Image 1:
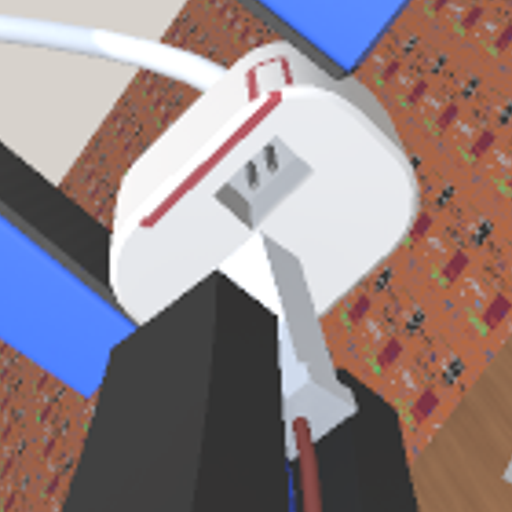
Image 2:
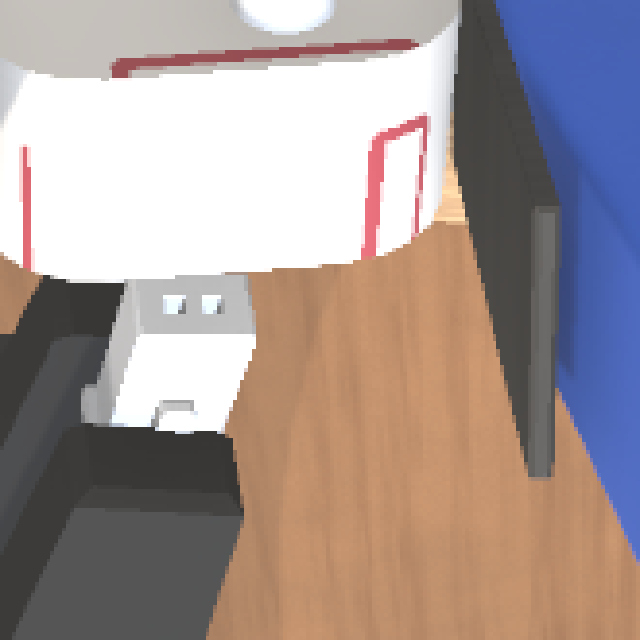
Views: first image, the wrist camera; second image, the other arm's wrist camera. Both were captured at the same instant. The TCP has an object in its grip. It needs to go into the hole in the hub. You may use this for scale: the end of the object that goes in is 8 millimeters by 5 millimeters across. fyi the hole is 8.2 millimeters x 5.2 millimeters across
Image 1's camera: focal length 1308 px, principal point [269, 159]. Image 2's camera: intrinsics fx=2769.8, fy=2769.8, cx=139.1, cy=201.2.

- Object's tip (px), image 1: [245, 270]
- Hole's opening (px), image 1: [264, 183]
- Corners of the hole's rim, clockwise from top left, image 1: [212, 195], [275, 134], [315, 172], [252, 231]
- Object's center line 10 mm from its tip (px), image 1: [267, 353]
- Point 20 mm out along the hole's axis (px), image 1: [277, 276]
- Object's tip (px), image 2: [193, 304]
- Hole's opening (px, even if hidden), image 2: [272, 207]
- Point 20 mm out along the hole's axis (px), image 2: [260, 430]
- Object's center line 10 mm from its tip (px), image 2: [169, 376]
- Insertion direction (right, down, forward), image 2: [0.01, -0.75, -0.66]
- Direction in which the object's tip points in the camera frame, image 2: [0.15, -0.53, -0.84]
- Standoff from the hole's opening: 0.0094 m
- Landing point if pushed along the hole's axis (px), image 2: [196, 196]
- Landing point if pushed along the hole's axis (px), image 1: [241, 228]
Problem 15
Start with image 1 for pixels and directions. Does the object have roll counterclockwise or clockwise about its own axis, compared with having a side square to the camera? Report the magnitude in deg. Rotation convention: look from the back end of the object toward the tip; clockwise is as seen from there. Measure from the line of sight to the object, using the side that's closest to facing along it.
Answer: 32.9 deg counterclockwise
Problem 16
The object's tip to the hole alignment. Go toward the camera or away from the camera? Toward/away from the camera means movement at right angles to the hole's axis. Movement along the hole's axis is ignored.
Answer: Toward
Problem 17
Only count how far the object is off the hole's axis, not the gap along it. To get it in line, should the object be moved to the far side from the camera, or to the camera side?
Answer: To the camera side, 4.1 mm.
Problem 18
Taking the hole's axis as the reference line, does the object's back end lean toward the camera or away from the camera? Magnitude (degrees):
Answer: 17.7 deg away
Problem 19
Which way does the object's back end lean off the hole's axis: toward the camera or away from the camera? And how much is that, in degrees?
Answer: 17.7 deg away
